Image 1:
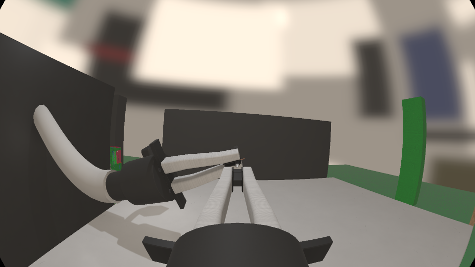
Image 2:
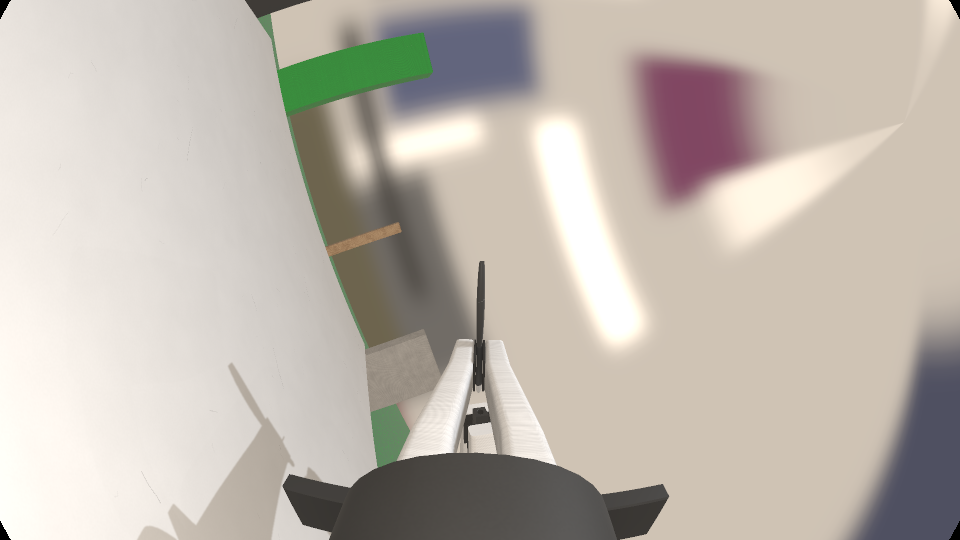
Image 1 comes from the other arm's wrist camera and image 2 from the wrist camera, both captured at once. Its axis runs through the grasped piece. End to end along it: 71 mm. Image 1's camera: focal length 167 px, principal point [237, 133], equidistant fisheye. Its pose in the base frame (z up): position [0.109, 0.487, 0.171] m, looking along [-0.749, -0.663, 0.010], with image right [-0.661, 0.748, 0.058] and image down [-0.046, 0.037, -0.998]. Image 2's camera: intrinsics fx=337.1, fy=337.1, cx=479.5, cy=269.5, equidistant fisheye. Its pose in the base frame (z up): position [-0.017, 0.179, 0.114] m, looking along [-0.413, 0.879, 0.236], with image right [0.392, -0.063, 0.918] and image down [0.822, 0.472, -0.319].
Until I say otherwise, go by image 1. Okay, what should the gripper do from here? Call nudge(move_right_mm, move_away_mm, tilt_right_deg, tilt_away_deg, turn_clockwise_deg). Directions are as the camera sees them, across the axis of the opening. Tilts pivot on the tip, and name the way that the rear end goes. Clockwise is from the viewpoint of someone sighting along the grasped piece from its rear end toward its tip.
nudge(0.1, -1.1, 2, 1, -21)
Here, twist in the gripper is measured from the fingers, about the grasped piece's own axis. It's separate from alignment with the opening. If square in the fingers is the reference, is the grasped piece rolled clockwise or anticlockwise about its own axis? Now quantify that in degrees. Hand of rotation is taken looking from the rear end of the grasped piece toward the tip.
Can't tell exactly from this view: somewhere between 42° clockwise and 10° anticlockwise. A closer look or another angle would help.
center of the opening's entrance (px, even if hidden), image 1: [237, 171]
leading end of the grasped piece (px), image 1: [237, 167]
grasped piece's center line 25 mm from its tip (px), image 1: [236, 158]
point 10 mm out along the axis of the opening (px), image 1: [237, 167]
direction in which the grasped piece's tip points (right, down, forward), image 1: [0.04, 0.27, -0.96]
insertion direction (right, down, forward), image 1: [0.00, 0.25, -0.97]
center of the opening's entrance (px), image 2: [480, 411]
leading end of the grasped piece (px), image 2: [478, 391]
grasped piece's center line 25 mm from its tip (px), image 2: [479, 351]
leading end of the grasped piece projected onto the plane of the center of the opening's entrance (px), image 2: [478, 412]
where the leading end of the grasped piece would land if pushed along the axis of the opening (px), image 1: [237, 172]
